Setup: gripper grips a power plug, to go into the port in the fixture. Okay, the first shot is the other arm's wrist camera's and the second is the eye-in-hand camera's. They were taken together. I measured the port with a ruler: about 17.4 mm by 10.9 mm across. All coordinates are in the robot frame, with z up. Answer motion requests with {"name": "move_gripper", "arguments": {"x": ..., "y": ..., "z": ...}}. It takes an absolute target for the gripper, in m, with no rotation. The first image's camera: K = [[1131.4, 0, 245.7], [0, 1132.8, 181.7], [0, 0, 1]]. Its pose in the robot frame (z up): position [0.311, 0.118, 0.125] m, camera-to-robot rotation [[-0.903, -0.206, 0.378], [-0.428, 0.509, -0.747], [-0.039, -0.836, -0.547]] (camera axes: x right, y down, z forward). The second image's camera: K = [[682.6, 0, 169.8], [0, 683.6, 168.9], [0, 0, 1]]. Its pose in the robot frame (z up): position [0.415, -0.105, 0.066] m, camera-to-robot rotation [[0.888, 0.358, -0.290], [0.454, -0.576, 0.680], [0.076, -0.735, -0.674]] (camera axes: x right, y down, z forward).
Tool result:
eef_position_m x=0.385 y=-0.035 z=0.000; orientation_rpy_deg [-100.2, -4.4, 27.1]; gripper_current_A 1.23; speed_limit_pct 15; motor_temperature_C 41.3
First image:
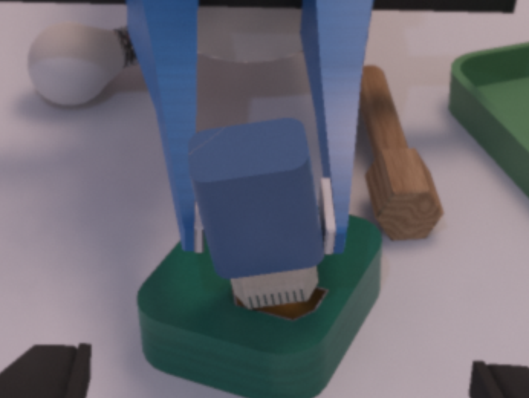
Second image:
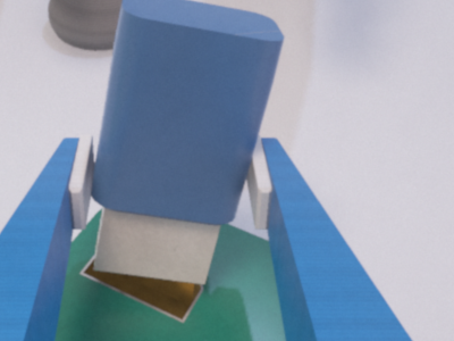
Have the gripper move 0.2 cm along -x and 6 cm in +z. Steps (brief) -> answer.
Now at x=0.385 y=-0.035 z=0.000
Move by x=-0.002 y=0.000 z=0.060
x: 0.385 - 0.002 = 0.383
y: -0.035 + 0.000 = -0.035
z: 0.000 + 0.060 = 0.060
Answer: {"name": "move_gripper", "arguments": {"x": 0.383, "y": -0.035, "z": 0.060}}
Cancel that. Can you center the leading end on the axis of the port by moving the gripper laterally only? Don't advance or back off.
{"name": "move_gripper", "arguments": {"x": 0.385, "y": -0.035, "z": 0.000}}
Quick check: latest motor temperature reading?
41.3 C
